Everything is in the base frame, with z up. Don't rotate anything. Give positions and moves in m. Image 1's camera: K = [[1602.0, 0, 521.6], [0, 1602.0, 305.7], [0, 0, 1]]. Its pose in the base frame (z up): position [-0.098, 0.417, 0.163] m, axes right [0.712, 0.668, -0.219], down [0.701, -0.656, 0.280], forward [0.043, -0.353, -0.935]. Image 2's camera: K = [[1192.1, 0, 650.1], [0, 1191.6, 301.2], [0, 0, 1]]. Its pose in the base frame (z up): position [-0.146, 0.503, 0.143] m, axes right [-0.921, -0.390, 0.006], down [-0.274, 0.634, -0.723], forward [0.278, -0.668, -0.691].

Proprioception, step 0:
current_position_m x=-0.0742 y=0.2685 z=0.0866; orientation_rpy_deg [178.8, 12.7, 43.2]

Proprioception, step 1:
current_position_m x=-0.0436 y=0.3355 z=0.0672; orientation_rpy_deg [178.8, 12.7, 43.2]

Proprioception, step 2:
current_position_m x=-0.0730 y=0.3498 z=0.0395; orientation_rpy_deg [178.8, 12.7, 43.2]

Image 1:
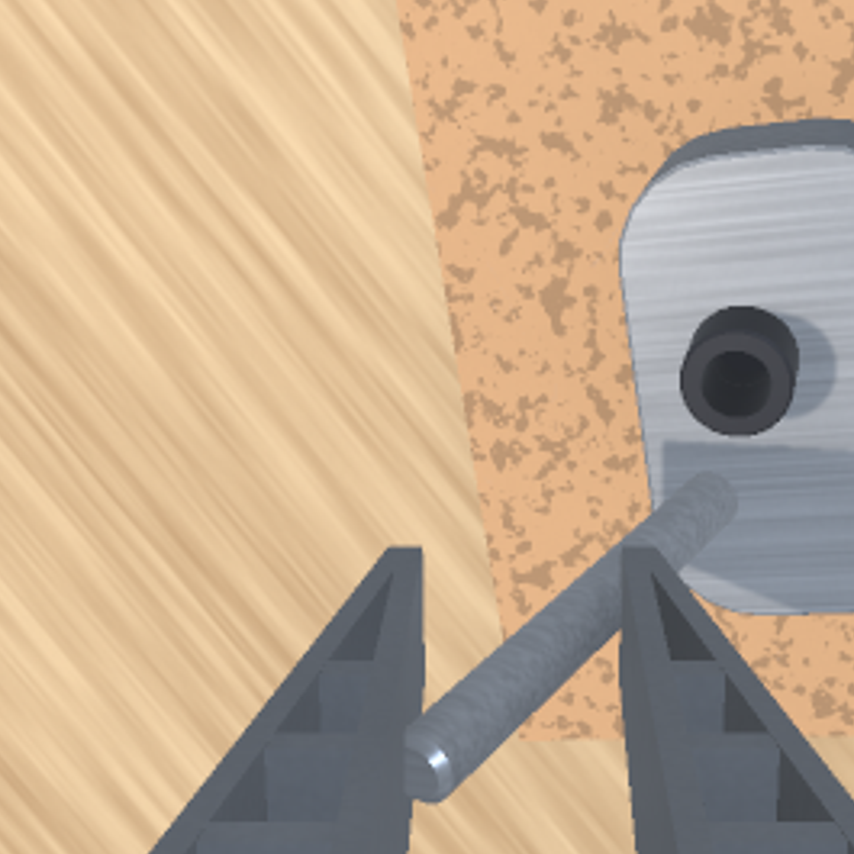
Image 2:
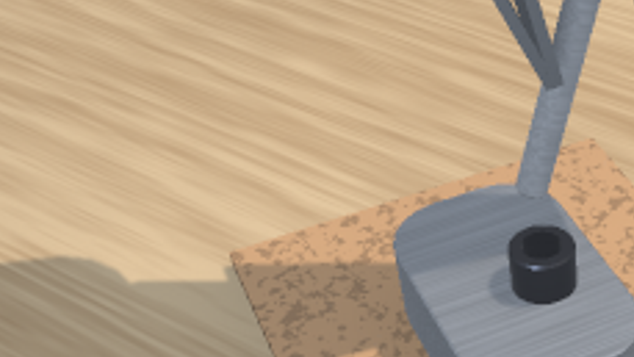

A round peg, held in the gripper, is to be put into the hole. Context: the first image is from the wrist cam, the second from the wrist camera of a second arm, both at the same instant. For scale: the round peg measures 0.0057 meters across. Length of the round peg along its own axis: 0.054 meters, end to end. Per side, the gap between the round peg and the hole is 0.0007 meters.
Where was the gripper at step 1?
x=-0.0436 y=0.3355 z=0.0672
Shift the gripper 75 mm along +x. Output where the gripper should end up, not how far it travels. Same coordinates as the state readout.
x=0.0020 y=0.3498 z=0.0395
